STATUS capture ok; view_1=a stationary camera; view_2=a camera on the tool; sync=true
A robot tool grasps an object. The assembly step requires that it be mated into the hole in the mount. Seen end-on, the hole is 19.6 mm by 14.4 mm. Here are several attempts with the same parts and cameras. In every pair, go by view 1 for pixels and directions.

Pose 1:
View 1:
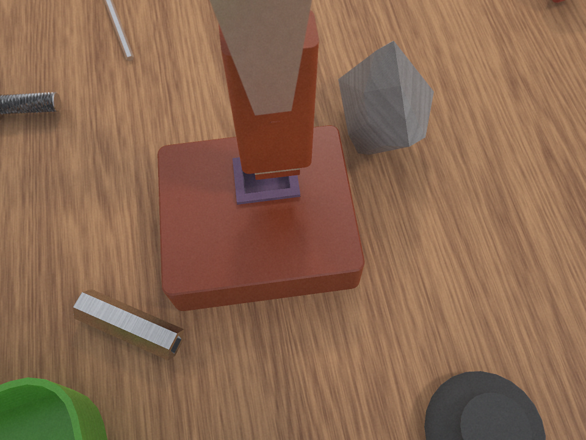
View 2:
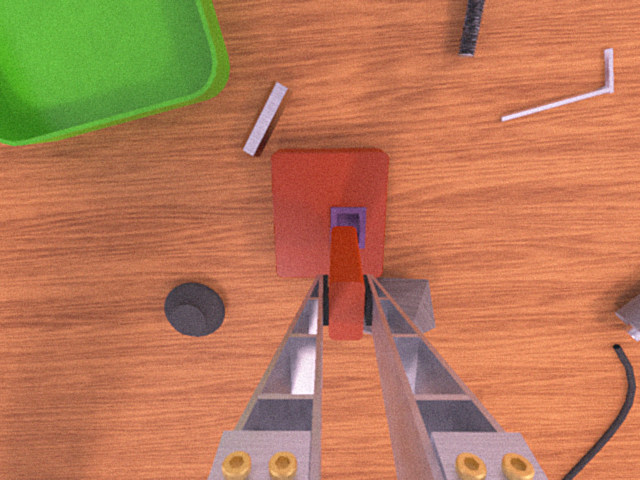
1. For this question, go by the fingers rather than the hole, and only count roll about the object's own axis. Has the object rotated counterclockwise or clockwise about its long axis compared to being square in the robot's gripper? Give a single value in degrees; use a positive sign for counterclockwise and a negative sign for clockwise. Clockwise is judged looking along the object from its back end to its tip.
0
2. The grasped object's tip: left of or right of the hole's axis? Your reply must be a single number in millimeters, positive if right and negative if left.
4.8
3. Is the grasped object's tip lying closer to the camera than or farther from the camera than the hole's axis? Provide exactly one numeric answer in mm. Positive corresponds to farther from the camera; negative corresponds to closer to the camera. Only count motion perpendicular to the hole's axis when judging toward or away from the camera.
-3.5
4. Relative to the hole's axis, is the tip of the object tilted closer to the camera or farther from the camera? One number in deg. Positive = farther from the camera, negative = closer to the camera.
1

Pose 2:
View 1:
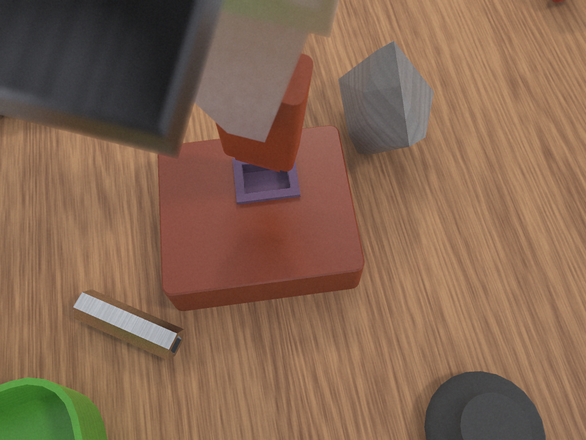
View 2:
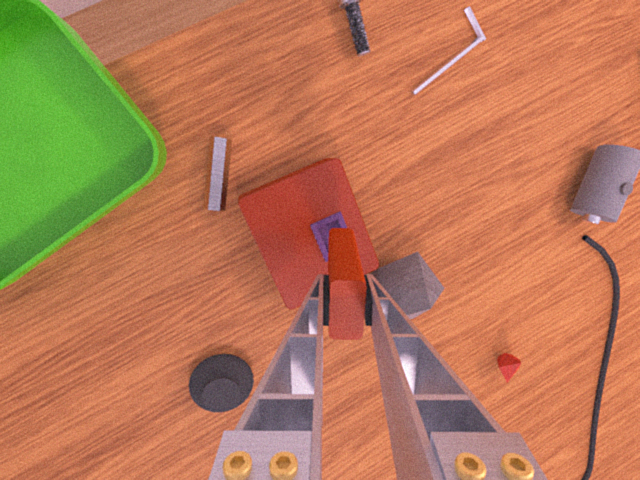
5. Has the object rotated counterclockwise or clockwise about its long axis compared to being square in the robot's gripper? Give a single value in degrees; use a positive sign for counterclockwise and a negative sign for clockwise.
-2
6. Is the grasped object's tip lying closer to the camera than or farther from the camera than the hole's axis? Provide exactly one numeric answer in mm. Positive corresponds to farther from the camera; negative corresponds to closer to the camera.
-2.1
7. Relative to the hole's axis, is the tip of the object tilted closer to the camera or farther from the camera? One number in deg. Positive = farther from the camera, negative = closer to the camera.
16

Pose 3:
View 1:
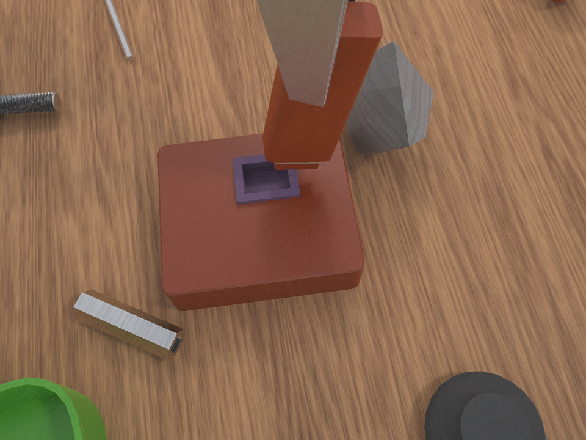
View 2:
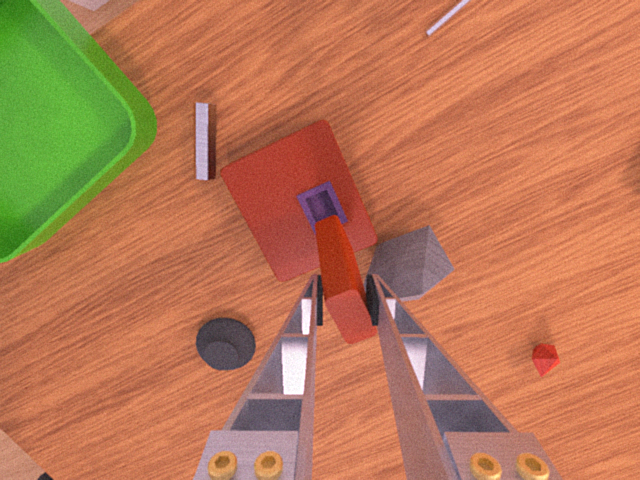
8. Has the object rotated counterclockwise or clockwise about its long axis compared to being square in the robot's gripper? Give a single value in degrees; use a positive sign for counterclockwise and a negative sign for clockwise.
23
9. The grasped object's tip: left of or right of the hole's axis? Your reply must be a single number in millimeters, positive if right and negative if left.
12.6
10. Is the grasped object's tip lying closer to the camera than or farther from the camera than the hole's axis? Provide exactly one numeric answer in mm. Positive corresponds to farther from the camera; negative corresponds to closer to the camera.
1.7
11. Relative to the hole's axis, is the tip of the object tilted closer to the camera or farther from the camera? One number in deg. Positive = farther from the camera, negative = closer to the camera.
-1

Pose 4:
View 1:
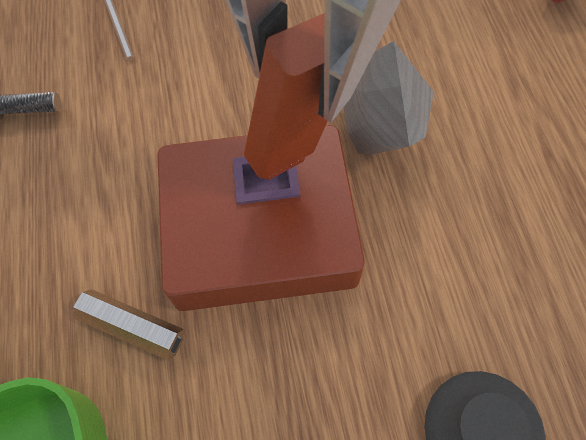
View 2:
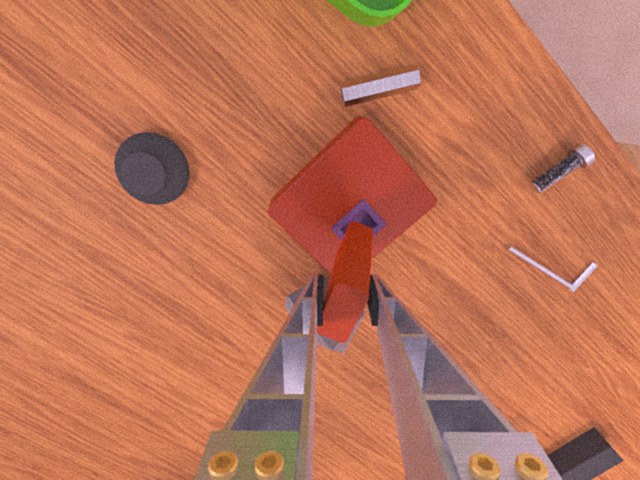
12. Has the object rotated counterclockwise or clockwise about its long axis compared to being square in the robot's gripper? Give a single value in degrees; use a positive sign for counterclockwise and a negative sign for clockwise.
-20
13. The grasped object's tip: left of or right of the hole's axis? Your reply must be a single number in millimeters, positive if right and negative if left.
5.5
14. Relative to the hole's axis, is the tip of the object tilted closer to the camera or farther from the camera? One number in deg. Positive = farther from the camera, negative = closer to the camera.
5
